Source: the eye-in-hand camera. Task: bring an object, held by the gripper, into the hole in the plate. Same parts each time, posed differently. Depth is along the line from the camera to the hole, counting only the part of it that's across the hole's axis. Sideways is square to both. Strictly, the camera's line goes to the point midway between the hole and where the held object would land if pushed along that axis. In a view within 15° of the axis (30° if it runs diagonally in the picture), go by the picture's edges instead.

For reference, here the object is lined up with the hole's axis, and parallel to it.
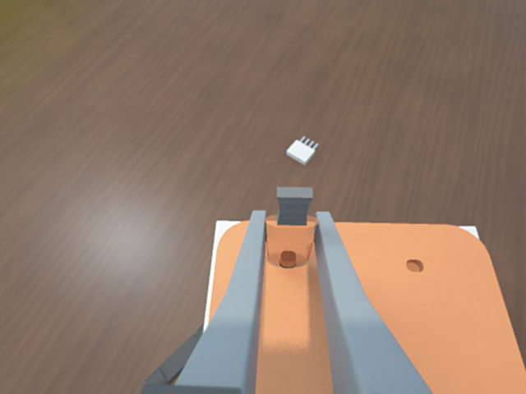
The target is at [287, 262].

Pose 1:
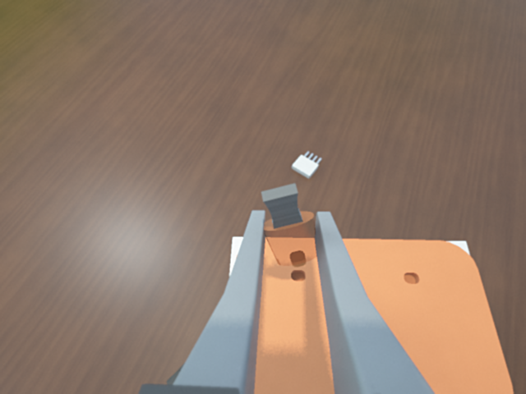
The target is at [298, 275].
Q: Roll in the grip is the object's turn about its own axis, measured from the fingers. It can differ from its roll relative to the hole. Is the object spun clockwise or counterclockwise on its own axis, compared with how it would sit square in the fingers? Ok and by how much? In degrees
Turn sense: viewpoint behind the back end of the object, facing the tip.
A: Counterclockwise, 13°
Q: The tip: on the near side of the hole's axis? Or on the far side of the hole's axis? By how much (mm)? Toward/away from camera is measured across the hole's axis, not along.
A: Near side, 0.3 mm
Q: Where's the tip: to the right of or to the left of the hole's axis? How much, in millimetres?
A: Left, 1.3 mm

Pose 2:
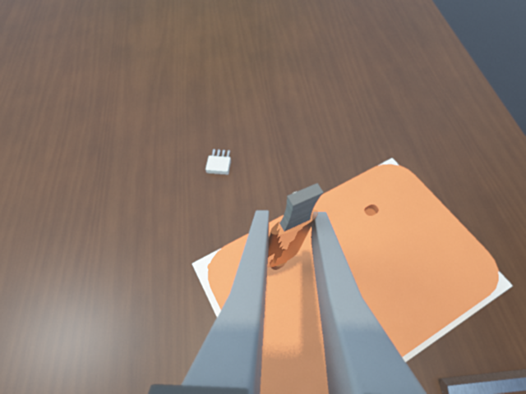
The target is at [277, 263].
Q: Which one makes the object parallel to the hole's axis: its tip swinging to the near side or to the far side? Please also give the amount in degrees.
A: 0°
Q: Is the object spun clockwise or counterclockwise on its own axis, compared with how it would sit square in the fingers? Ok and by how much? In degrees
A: Counterclockwise, 29°
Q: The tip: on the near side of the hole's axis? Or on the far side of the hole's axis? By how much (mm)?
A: Near side, 2.1 mm
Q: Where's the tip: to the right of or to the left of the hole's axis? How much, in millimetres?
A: Right, 1.3 mm

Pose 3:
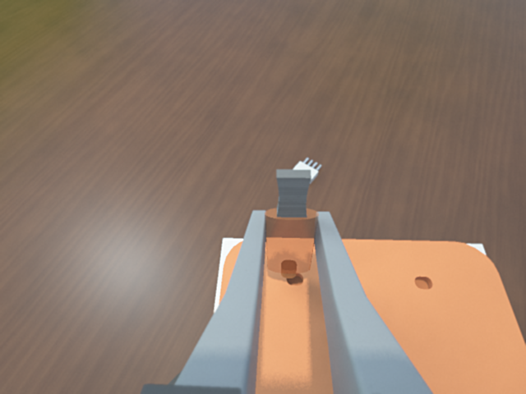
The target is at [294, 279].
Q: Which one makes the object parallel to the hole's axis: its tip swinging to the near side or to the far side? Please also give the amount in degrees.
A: Far side, 7°
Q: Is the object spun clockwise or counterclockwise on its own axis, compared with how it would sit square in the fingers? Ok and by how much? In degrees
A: 0°
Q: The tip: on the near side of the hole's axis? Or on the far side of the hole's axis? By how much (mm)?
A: Far side, 0.5 mm
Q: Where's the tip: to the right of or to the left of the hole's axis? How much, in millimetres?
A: Left, 3.6 mm

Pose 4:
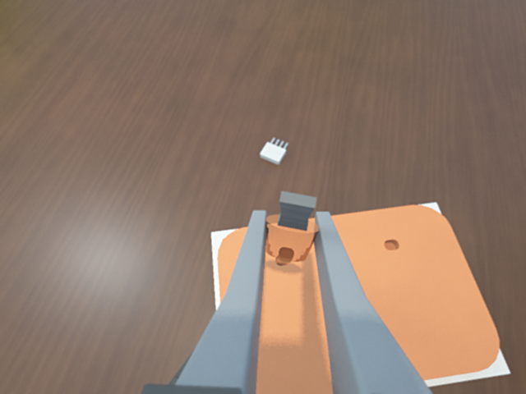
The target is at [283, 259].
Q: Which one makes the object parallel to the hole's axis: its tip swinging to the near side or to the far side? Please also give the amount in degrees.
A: Near side, 2°
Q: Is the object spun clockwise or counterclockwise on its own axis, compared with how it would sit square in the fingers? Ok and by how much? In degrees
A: Clockwise, 10°
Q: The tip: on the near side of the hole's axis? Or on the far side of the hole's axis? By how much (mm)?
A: Near side, 4.4 mm
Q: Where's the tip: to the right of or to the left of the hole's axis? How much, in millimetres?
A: Right, 1.2 mm

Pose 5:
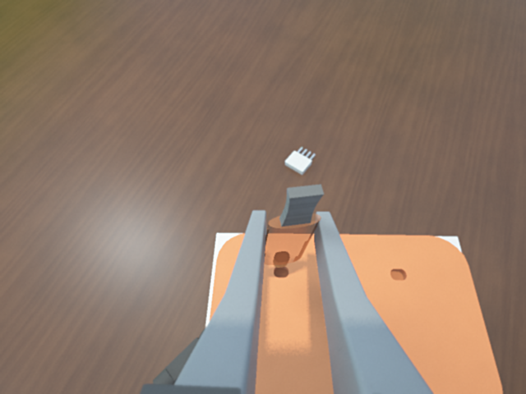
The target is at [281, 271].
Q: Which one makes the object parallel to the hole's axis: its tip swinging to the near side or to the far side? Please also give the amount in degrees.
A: Far side, 1°
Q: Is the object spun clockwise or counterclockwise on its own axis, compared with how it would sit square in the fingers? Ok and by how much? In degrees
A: Counterclockwise, 12°
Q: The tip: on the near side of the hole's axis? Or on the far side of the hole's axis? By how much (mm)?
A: Near side, 0.3 mm
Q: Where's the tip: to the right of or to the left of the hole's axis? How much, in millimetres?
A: Left, 0.4 mm

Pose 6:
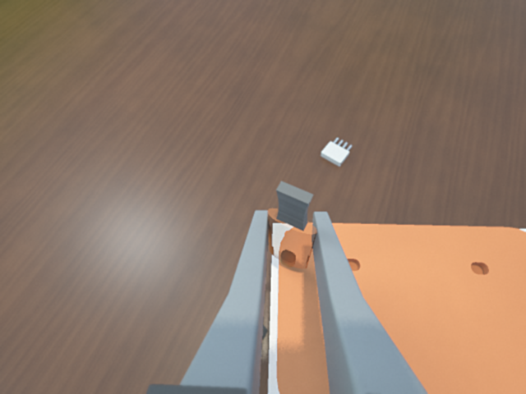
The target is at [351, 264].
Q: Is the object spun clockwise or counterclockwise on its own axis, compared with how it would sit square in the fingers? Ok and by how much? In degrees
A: Clockwise, 25°
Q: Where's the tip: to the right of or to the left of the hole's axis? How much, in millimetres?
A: Left, 31.0 mm

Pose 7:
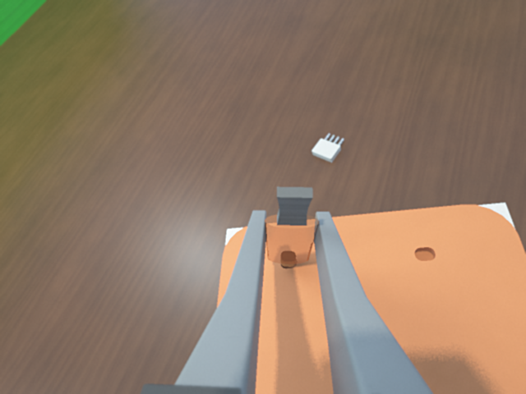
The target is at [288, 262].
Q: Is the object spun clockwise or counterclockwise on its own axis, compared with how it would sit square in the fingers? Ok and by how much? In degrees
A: 0°
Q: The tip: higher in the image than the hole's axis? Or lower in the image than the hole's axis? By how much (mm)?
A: Higher, 0.1 mm
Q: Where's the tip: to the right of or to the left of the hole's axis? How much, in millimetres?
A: Left, 0.2 mm
